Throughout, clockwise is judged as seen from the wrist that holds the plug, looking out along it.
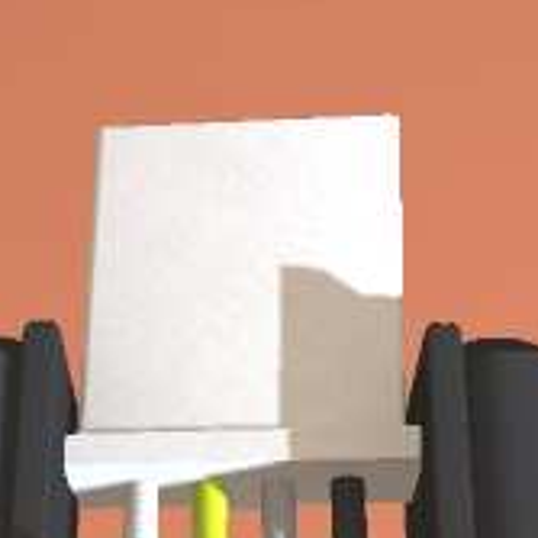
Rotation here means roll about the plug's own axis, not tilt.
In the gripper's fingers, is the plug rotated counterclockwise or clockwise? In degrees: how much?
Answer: counterclockwise, 6°

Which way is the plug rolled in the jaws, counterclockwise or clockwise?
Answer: counterclockwise
